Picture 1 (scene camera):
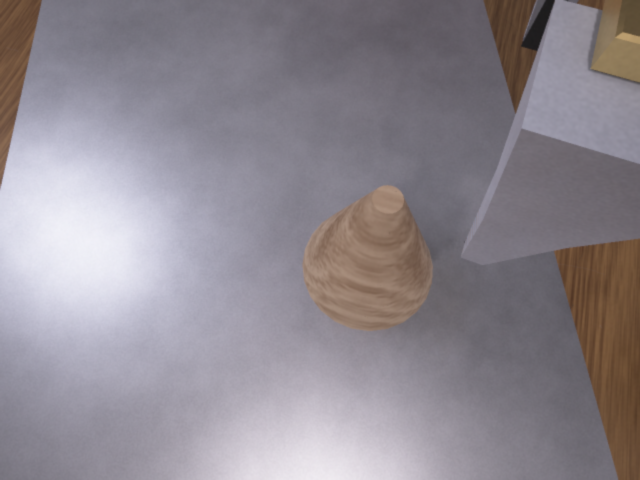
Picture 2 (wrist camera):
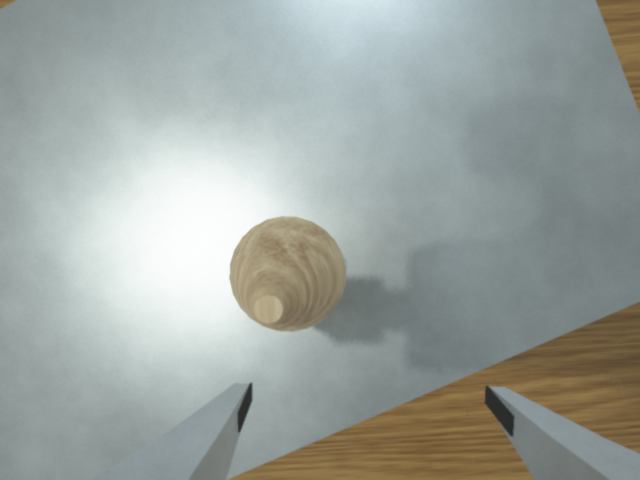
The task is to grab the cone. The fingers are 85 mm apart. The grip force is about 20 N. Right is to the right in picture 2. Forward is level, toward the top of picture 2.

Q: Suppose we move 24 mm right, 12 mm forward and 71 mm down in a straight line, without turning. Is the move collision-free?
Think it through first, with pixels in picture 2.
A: Path of the gripper's tip: (368, 392) to (399, 309)
Height above the table: 72 mm to 1 mm
After 45 mm, a finger hits the cone at (284, 328).
Answer: No.
